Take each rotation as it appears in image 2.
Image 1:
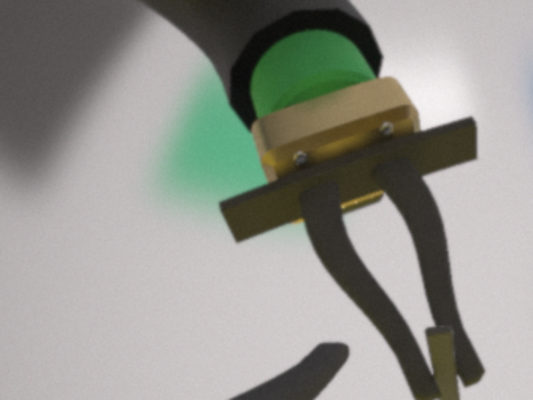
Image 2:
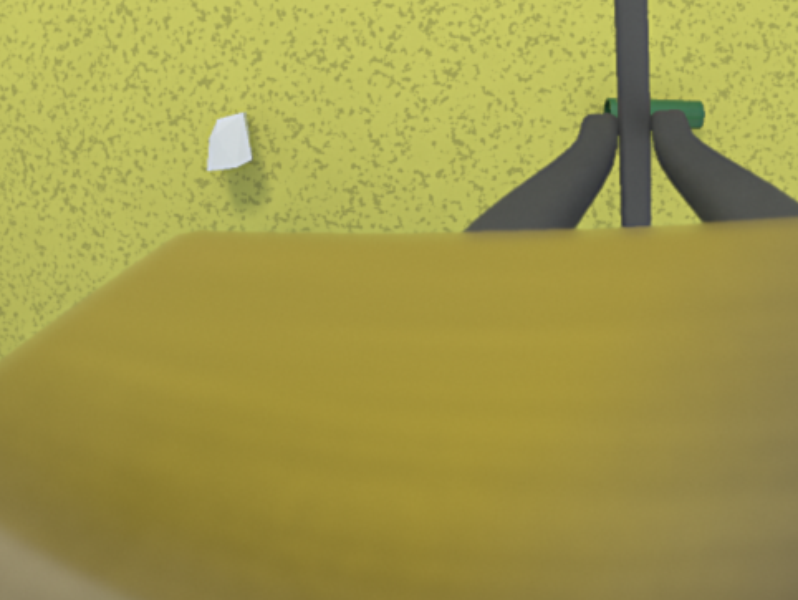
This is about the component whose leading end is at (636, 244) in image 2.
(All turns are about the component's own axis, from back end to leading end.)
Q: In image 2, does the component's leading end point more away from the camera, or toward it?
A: away
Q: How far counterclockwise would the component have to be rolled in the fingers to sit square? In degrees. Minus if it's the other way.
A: -18
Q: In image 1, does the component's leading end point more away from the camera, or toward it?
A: toward
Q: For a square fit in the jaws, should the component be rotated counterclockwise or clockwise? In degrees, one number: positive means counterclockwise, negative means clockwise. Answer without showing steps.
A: -18
